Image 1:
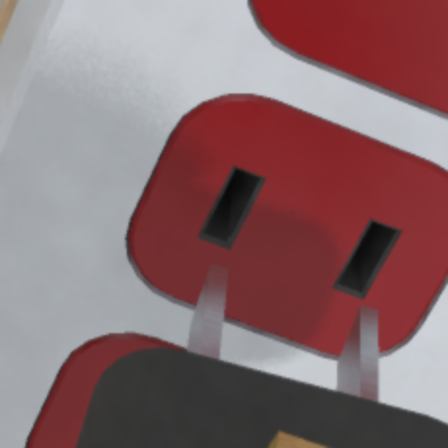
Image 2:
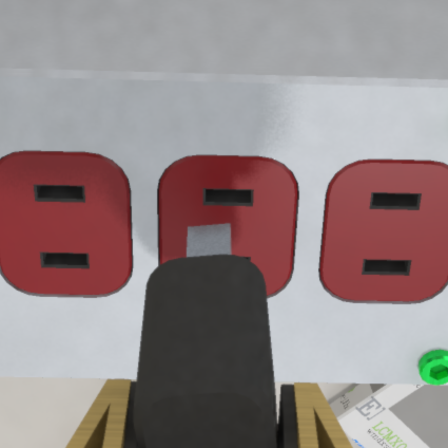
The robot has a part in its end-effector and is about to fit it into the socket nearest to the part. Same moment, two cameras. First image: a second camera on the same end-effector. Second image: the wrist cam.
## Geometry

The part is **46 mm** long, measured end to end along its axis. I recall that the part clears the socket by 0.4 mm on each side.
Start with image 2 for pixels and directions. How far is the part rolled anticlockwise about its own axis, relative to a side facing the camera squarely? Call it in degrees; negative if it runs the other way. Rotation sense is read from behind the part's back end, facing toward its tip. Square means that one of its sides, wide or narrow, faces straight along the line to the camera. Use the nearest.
+6
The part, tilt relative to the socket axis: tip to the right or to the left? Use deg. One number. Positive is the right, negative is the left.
0
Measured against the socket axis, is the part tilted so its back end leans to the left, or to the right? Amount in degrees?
0°
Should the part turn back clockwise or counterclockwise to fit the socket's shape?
clockwise
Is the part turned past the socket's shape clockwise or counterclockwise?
counterclockwise
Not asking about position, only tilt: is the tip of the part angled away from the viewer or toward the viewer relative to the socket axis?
Away
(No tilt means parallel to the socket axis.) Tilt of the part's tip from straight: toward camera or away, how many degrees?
Away, 2°
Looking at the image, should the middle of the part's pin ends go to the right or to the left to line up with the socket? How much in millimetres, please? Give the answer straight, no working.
Right, 2 mm
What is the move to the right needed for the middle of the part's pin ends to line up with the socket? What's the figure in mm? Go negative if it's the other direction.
+2
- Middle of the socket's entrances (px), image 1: x=299, y=234
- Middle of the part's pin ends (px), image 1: x=283, y=314
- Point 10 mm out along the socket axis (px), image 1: x=299, y=300
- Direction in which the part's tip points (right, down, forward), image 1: [0.02, -0.57, 0.82]
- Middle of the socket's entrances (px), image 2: x=227, y=231
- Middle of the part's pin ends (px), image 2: x=213, y=263
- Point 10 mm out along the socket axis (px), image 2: x=227, y=267
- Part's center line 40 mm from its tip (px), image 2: x=211, y=445
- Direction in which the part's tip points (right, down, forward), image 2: [-0.02, -0.56, 0.83]
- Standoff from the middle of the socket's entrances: 10 mm
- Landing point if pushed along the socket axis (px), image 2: x=214, y=228
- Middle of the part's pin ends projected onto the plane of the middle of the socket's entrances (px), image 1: x=285, y=250
